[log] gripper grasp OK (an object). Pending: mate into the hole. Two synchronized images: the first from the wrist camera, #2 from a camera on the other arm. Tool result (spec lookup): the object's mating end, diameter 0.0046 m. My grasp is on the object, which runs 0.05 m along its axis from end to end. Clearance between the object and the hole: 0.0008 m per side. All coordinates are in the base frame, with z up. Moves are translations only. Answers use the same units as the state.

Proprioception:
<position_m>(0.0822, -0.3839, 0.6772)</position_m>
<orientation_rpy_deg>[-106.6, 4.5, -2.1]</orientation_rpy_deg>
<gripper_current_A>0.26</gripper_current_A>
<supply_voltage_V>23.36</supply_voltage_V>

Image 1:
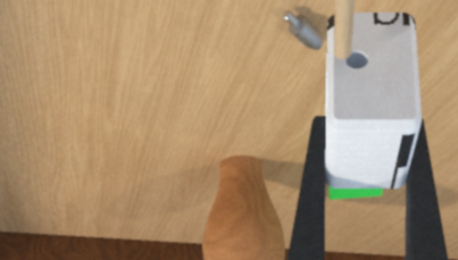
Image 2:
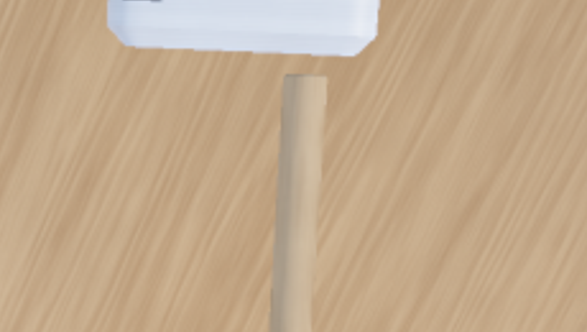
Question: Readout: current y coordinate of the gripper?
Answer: -0.3839
